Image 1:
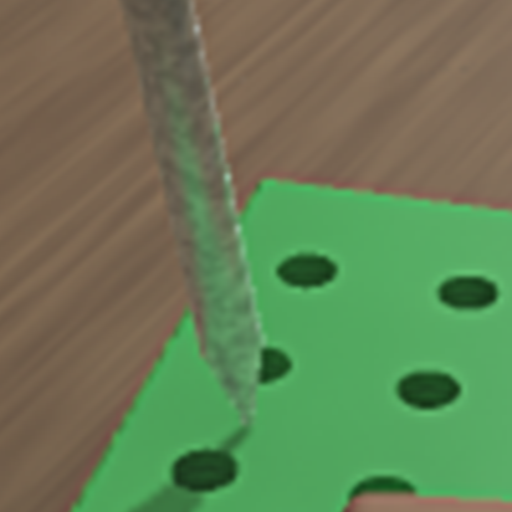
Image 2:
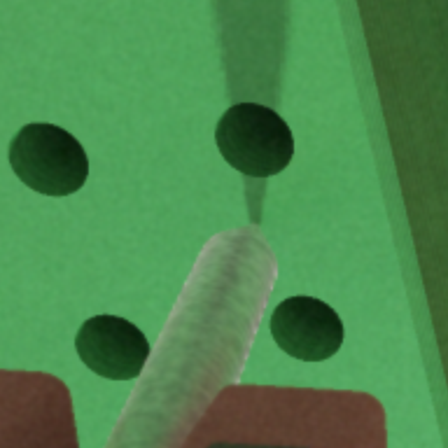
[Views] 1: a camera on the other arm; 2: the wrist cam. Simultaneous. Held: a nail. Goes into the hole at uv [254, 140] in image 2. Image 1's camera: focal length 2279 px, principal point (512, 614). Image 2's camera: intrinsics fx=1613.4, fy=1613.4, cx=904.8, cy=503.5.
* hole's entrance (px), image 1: (204, 470)
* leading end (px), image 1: (248, 424)
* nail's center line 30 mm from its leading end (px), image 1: (181, 118)
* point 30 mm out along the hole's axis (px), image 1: (176, 167)
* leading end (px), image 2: (254, 228)
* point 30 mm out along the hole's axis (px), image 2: (119, 279)
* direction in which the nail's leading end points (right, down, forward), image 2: [-0.20, -0.48, 0.85]
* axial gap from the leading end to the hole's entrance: 0.2 mm
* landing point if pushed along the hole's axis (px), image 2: (255, 227)
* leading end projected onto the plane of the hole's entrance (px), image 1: (248, 426)
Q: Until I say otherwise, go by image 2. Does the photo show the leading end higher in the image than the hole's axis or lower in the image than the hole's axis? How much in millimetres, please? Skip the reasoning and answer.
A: lower, 7.1 mm
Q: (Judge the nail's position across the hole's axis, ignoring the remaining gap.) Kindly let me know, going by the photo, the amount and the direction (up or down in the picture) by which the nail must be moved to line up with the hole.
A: Up, 7.1 mm
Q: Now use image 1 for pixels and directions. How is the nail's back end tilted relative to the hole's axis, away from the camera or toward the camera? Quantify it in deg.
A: away, 3 deg
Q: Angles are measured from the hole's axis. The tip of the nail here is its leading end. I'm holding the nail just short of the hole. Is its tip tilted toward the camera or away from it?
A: Toward the camera.
